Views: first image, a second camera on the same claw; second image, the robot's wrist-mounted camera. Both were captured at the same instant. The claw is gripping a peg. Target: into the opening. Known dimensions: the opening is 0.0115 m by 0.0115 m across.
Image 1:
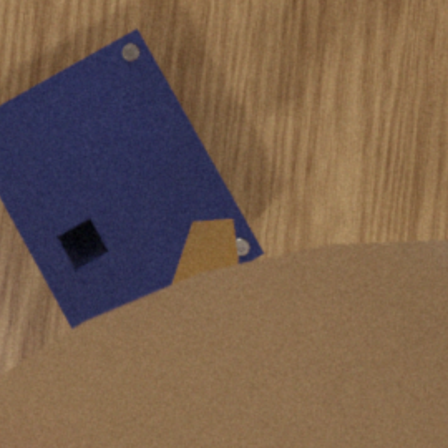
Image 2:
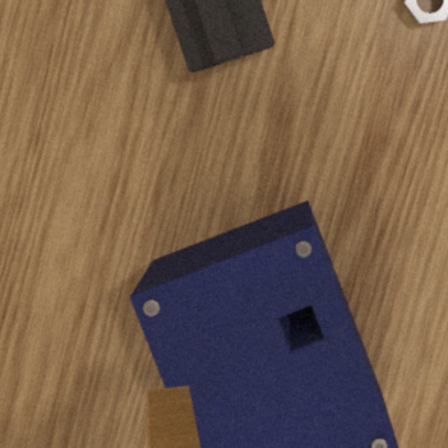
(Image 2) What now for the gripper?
Swing the peg's back end 13° left and 6° away from the camera, pivoting on its leading end. Twist it 22° counterclockwise, as seen from its back end. Move the peg 35 mm right and 8 mm toward the camera. Then slide it straight in.
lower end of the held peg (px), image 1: (215, 240)
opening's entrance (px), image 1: (83, 244)
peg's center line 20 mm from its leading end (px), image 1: (210, 264)
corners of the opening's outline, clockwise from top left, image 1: (57, 237), (90, 218), (108, 251), (75, 270)
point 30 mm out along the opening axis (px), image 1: (82, 267)
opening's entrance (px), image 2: (300, 328)
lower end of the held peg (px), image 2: (168, 408)
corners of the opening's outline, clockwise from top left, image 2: (277, 318), (311, 305), (324, 339), (290, 352)
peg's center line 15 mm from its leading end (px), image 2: (171, 439)
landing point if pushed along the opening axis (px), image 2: (189, 341)
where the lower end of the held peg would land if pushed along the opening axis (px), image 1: (196, 215)
